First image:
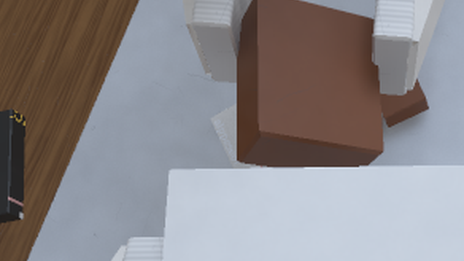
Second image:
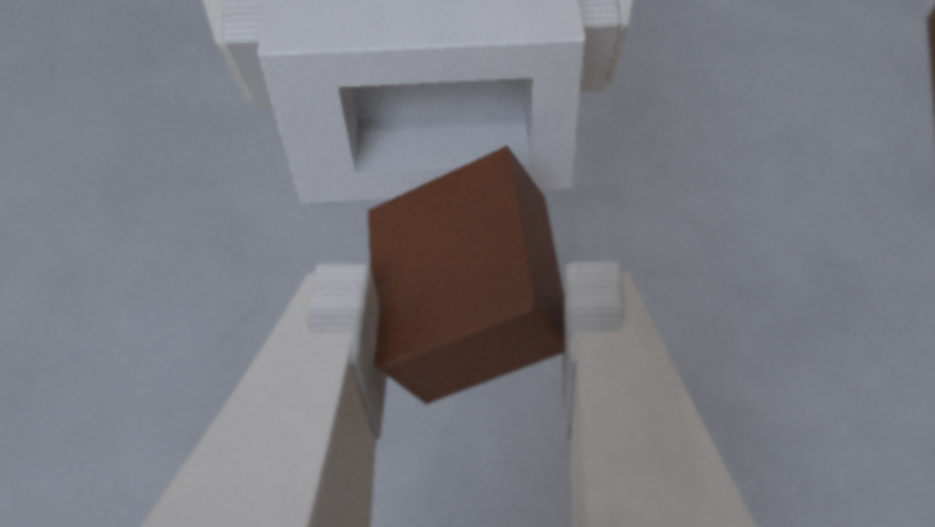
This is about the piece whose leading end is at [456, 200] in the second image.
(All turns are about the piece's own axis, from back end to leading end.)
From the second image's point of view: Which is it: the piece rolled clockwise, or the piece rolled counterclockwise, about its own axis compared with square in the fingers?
Counterclockwise
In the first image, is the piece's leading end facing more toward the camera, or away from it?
Toward
